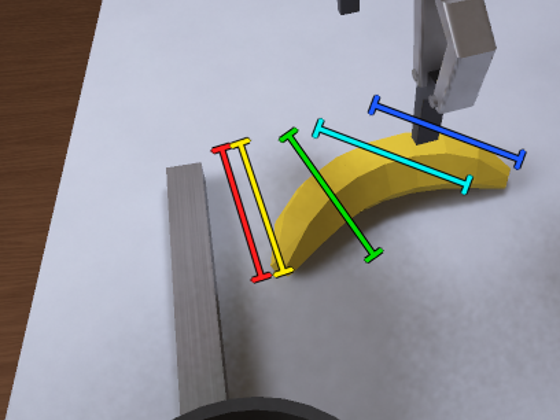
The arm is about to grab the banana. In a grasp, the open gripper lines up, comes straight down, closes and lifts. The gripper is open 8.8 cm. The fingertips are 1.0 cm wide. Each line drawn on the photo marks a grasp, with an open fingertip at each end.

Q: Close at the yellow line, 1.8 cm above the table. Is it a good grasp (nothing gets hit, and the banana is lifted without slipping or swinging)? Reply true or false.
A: false
